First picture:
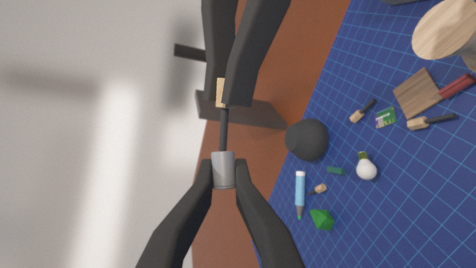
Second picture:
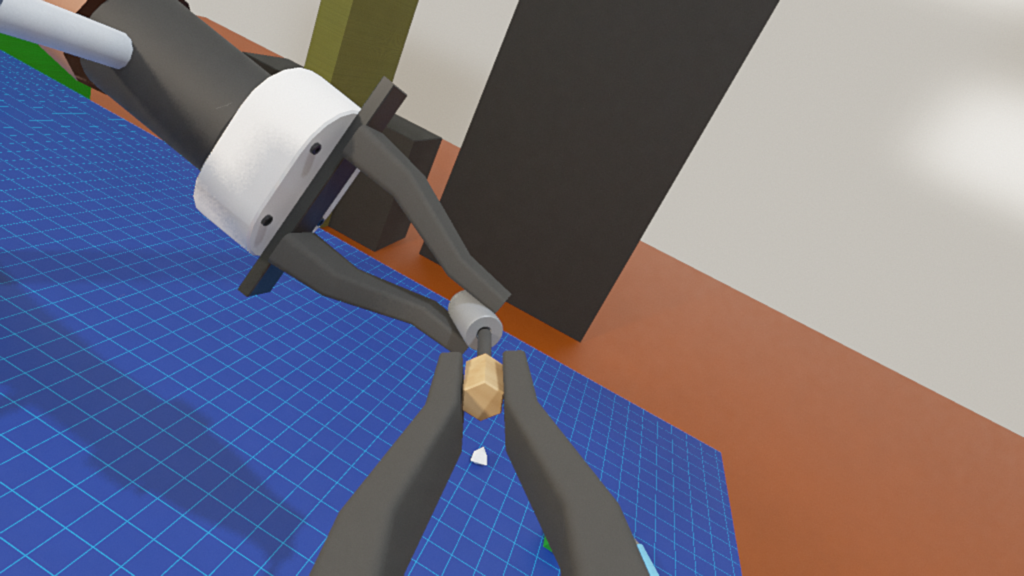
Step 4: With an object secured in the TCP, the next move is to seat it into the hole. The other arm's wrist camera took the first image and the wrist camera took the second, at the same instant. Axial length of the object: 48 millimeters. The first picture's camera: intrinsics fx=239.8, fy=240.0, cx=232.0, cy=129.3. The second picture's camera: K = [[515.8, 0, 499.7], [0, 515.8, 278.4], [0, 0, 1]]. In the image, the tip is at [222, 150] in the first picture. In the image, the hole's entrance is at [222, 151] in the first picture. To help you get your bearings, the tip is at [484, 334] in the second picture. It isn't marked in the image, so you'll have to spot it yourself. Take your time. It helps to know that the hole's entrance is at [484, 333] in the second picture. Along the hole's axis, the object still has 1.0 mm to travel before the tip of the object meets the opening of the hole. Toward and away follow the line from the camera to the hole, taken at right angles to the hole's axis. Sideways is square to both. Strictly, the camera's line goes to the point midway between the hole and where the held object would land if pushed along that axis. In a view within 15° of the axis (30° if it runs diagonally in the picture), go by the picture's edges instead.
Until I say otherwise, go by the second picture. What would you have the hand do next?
Tilt the object's rear end 14° right and 16° away from the camera, pivoting on its tip. Then push it straight in.
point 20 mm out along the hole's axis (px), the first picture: [221, 123]
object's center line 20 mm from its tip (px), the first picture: [224, 121]
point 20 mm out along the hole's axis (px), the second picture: [502, 361]
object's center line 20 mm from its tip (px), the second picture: [484, 358]
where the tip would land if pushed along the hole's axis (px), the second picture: [483, 333]
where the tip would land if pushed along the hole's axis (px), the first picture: [222, 151]
